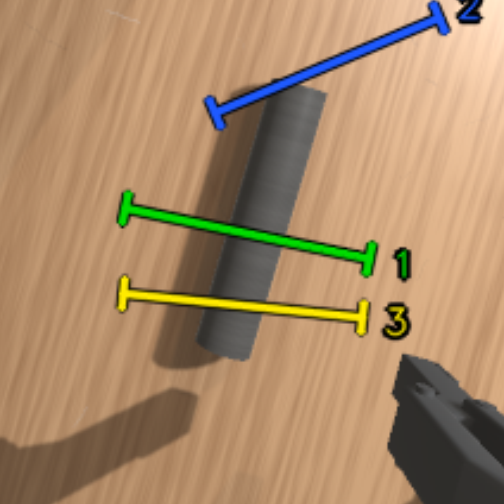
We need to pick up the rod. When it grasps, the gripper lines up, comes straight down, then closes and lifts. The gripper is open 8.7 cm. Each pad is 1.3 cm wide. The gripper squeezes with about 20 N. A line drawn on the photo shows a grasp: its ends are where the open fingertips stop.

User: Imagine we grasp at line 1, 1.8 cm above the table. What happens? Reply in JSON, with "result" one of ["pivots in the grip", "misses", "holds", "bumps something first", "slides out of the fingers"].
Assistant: {"result": "slides out of the fingers"}
